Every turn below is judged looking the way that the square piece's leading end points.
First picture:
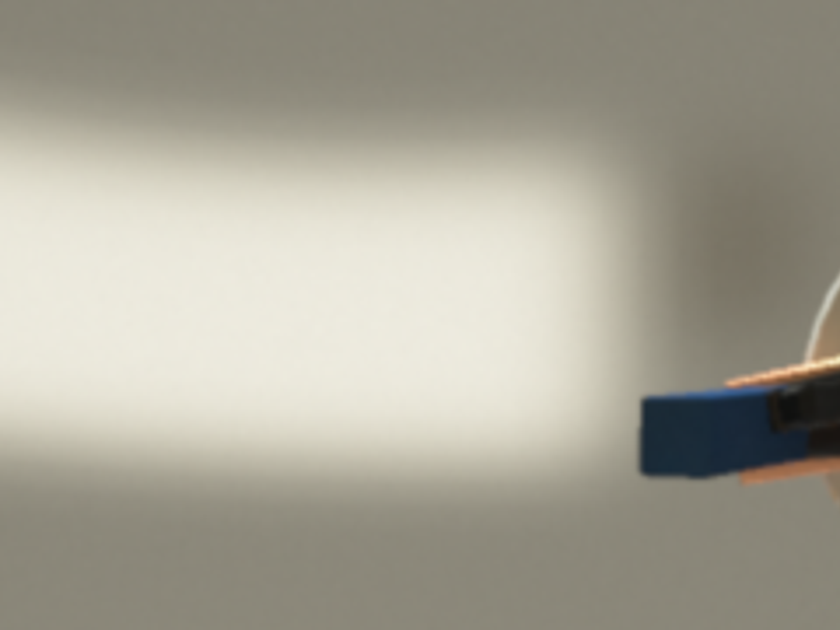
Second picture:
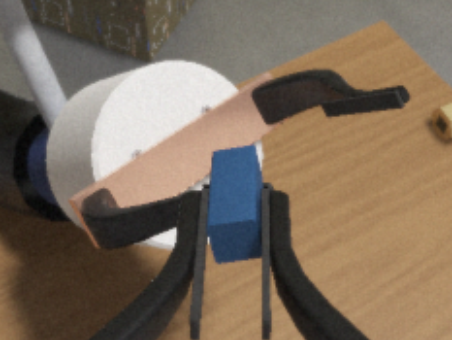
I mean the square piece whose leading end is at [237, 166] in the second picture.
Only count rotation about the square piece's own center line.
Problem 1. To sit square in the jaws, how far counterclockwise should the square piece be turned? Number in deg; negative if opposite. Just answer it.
-11
